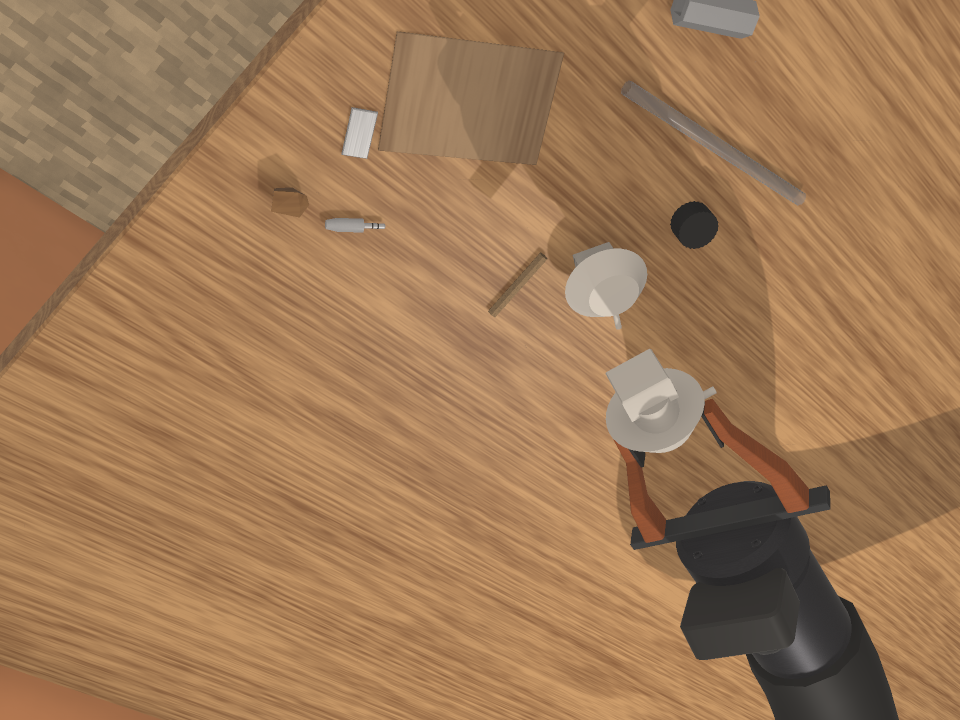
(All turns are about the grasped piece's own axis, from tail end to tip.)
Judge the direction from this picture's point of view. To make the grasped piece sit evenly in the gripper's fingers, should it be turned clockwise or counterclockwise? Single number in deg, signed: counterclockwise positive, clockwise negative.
-25
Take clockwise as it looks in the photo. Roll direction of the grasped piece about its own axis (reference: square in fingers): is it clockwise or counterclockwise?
counterclockwise
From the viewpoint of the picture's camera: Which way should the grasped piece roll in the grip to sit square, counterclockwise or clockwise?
clockwise
